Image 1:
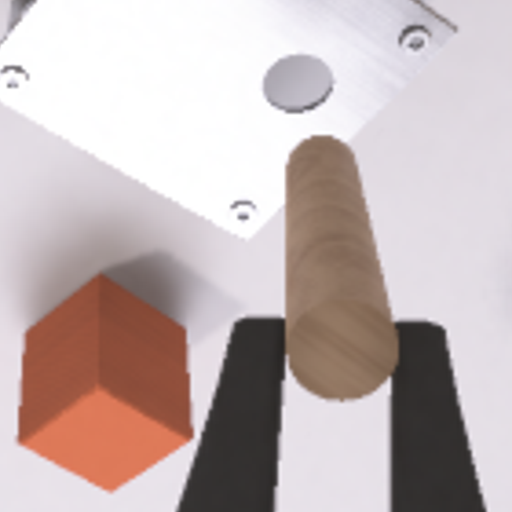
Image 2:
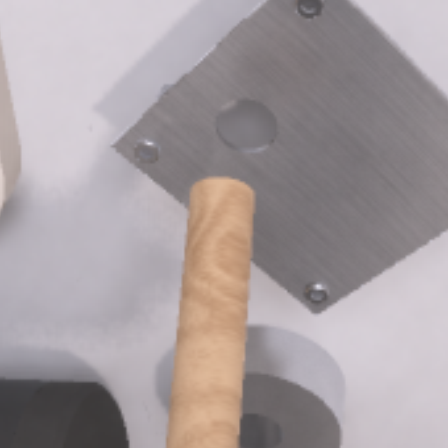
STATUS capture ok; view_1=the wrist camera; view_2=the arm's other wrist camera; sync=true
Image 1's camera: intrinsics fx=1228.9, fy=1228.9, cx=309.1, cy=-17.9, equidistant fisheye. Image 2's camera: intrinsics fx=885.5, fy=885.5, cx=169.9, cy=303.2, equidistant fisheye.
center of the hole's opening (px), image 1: (297, 84)
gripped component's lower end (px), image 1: (321, 169)
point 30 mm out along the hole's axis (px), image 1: (320, 198)
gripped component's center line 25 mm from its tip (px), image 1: (326, 217)
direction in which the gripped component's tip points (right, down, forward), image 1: [-0.02, -0.10, 0.99]
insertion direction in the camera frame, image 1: [-0.12, -0.50, 0.86]
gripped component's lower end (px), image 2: (222, 194)
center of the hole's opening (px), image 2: (246, 126)
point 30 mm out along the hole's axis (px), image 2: (221, 218)
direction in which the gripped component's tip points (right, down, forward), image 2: [0.09, -0.92, 0.39]
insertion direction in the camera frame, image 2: [0.20, -0.67, 0.72]
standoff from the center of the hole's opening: 23.1 mm
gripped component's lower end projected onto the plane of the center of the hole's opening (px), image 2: (241, 125)
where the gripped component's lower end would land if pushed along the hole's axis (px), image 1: (303, 83)
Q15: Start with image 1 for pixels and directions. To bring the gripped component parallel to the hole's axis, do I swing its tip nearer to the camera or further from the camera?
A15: nearer
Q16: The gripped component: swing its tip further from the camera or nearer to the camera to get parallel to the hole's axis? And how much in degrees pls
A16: 24.8° nearer
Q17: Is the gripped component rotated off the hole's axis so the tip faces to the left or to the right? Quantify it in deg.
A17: 1.4° right
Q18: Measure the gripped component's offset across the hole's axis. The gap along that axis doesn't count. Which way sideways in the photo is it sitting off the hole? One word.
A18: right
